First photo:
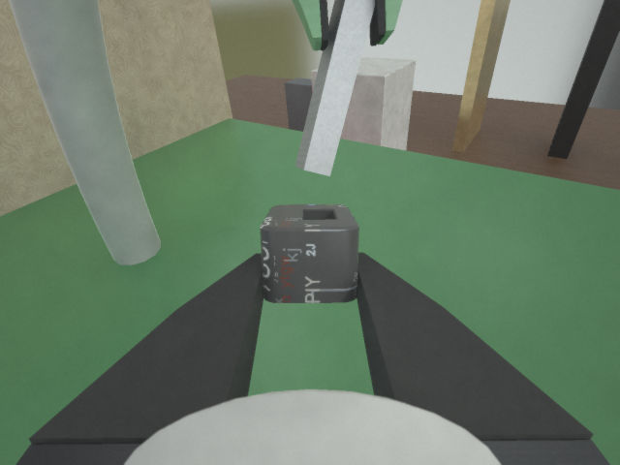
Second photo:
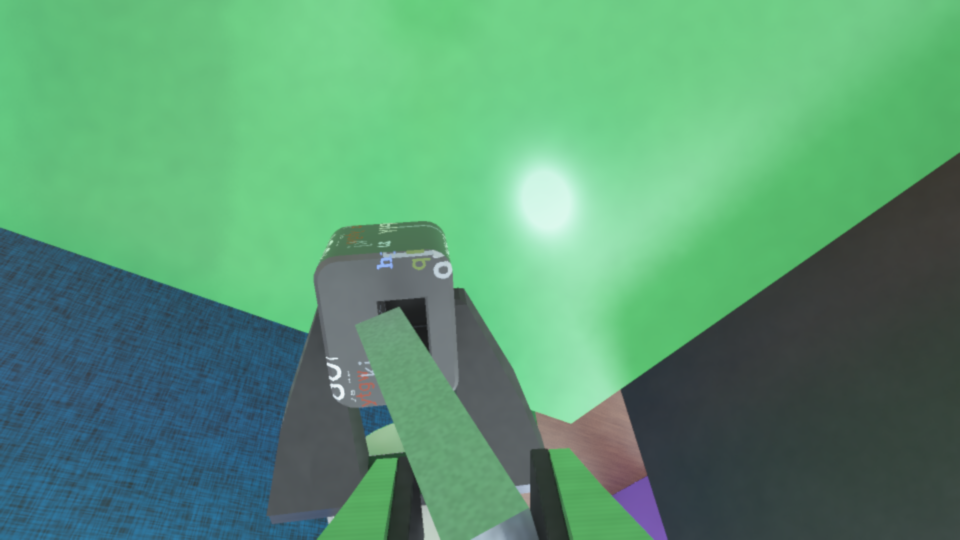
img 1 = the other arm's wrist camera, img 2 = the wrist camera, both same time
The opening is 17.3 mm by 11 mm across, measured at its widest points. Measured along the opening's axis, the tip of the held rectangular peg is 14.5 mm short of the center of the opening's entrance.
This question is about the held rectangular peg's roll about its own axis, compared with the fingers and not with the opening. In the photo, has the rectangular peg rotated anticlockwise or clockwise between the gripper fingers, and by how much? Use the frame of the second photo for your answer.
It has rotated 13.3° anticlockwise between the fingers.
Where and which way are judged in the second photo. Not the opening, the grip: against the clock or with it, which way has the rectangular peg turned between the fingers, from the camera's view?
against
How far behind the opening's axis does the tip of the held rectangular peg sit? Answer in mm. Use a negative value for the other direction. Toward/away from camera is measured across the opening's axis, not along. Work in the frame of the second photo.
-4
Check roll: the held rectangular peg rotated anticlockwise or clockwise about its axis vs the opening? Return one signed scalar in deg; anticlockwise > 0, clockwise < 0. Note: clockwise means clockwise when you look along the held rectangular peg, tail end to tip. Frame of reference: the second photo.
+12.8
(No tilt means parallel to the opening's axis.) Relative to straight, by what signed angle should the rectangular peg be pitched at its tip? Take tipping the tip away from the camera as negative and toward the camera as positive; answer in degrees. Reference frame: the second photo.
+4.3°
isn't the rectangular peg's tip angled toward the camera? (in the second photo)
no
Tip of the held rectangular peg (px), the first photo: [311, 171]
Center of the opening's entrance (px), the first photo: [318, 213]
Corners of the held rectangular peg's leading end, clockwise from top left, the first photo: [295, 166], [318, 171], [330, 176], [303, 169]
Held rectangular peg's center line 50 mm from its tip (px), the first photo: [349, 17]
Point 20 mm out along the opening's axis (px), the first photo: [318, 155]
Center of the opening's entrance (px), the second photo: [404, 333]
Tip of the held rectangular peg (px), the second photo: [389, 348]
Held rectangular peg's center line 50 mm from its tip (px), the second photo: [479, 528]
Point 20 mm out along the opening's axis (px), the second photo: [403, 381]
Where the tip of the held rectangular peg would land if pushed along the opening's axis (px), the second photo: [392, 316]
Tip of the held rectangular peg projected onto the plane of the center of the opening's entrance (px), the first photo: [311, 211]
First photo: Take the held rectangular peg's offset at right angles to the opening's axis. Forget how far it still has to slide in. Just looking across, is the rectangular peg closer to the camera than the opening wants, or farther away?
farther away
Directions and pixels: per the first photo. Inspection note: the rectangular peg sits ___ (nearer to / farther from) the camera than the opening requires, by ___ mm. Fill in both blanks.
Farther from, 5 mm
